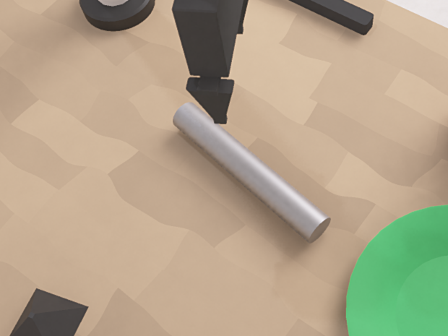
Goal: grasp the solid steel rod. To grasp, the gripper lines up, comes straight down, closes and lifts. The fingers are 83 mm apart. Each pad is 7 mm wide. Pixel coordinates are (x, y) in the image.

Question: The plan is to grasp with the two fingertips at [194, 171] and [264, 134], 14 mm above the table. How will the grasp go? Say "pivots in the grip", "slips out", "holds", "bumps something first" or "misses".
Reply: pivots in the grip
